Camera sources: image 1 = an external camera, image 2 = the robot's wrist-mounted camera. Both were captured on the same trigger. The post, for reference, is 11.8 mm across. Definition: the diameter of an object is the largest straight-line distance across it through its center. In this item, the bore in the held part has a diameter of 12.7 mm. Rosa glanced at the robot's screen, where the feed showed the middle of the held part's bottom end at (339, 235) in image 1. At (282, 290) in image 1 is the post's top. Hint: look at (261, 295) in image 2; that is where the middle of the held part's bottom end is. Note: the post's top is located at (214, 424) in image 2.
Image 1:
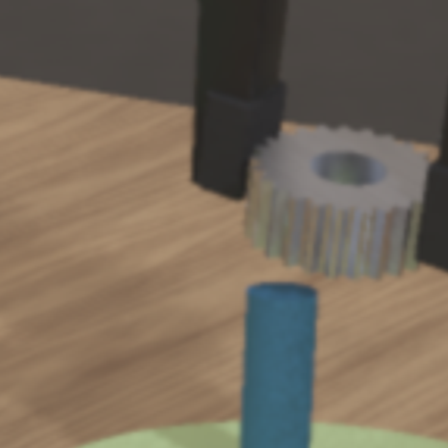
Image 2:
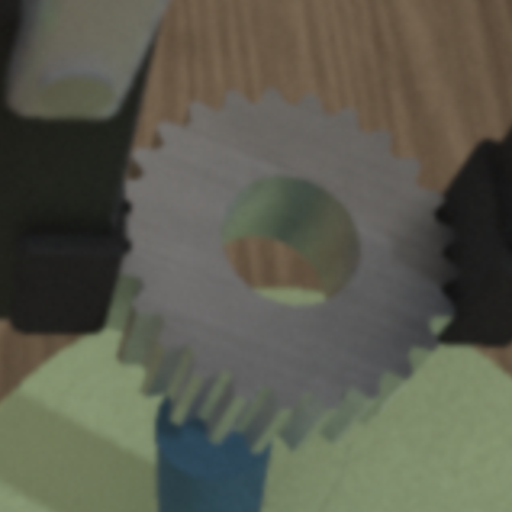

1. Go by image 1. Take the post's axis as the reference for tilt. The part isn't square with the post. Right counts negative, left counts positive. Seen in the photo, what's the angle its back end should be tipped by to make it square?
4°
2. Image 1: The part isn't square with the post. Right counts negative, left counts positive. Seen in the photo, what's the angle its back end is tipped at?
-4°
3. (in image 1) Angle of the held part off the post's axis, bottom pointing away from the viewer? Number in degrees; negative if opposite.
11
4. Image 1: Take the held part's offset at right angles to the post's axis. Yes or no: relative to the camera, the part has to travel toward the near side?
Yes
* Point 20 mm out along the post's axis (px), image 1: (288, 169)
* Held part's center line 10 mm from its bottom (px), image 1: (347, 179)
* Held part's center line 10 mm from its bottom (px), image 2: (286, 249)
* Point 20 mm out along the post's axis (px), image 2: (220, 317)
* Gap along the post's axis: 8 mm
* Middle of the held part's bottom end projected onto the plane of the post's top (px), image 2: (257, 337)
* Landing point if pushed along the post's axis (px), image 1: (336, 282)
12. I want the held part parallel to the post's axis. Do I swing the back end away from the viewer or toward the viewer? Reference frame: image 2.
Away
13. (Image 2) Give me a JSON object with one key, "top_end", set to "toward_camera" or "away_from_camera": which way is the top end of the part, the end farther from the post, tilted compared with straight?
{"top_end": "toward_camera"}
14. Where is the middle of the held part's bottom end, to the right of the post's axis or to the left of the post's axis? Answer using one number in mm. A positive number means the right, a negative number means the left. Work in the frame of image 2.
4
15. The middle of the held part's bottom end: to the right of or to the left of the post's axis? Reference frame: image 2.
Right
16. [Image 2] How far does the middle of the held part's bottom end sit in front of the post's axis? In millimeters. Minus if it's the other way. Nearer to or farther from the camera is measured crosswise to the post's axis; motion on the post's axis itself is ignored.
-10
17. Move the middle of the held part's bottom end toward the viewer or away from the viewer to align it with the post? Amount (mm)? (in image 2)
Toward, 10 mm
